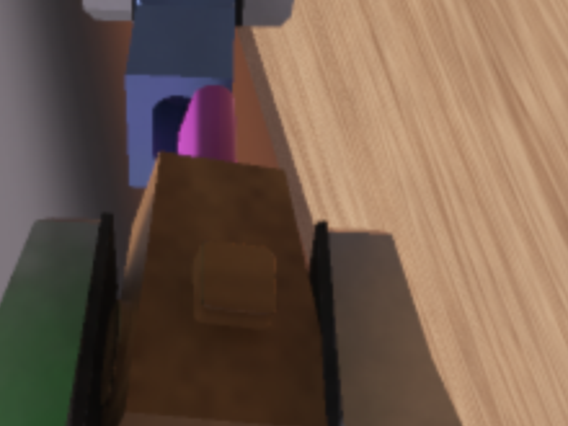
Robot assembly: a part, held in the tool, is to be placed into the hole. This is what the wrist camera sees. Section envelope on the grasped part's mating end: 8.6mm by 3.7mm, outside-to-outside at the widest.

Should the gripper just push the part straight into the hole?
Not yet. Tilt the part's tail end 2.7 degrees to the left and 5.6 degrees toward the viewer, pivoting on its tip. Roll it 13.3 degrees anticlockwise, as seen from its tail end. Shift the part 2.3 mm to the left and 3.2 mm away from the viewer. Then slide it straight in.

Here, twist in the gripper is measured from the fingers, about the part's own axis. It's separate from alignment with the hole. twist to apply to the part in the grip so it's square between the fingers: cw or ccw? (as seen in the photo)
ccw

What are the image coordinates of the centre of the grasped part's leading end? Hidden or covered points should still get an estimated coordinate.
(206, 115)

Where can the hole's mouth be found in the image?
(178, 135)

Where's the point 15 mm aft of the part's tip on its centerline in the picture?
(206, 264)

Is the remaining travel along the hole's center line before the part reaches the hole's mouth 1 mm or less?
Yes

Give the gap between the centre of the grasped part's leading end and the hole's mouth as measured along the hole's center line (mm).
0.5

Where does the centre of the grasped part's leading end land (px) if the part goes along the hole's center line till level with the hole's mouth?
(206, 111)
